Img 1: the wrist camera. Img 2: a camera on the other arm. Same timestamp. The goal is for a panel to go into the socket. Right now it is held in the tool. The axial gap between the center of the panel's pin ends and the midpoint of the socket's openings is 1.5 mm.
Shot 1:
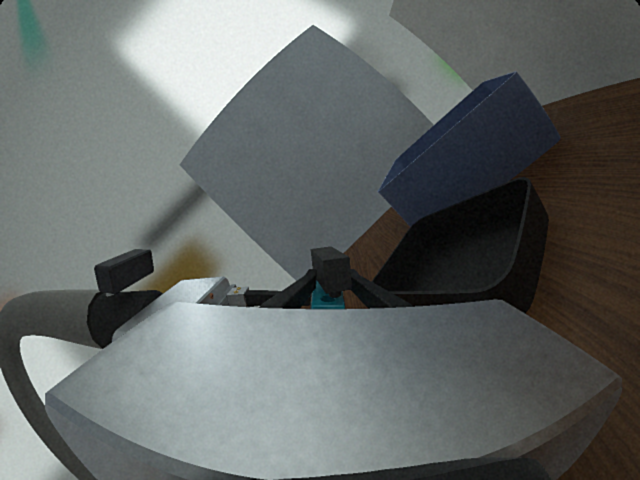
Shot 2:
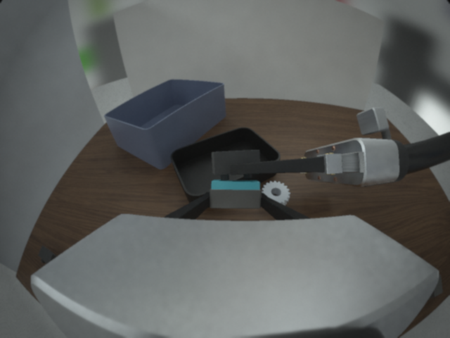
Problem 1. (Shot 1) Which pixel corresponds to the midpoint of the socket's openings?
(327, 291)
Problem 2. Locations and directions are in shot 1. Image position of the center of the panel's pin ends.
(331, 290)
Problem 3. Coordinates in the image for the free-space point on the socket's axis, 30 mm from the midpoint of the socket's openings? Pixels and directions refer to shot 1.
(327, 249)
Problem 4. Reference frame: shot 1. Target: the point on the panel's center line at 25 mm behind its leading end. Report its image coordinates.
(328, 254)
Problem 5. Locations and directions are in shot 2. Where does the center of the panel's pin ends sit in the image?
(236, 179)
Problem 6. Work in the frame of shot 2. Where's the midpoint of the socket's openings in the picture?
(235, 180)
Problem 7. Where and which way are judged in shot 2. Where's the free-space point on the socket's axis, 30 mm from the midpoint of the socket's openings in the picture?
(235, 148)
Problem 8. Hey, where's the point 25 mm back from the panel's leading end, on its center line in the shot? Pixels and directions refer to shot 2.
(235, 152)
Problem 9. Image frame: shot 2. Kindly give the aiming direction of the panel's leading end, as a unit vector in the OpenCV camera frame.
[0.06, 0.99, 0.11]
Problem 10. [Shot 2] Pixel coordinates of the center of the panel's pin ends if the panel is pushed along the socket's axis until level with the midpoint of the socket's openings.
(236, 180)
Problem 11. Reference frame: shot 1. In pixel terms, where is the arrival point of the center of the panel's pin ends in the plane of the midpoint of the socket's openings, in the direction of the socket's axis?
(331, 292)
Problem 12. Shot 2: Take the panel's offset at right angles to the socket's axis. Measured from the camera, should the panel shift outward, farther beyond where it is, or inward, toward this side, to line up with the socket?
Inward
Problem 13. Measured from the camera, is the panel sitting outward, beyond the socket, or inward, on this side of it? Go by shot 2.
Outward
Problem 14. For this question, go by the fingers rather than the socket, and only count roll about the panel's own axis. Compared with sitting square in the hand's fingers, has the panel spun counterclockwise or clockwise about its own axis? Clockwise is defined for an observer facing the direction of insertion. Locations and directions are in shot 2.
counterclockwise
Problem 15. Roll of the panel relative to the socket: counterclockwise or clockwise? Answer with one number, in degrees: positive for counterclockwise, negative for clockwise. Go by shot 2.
13
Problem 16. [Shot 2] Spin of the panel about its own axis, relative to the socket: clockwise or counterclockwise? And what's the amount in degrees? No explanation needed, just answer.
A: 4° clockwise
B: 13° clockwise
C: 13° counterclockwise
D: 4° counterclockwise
C
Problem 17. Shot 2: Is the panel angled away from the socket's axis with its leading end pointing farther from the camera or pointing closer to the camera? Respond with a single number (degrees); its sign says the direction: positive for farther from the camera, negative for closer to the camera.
5
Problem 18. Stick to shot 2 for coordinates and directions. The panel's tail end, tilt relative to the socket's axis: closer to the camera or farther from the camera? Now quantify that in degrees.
closer, 5°
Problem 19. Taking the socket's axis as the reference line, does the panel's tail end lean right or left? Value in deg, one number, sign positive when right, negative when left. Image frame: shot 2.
-4
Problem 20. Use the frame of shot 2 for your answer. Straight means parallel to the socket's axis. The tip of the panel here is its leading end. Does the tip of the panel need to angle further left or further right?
Further left
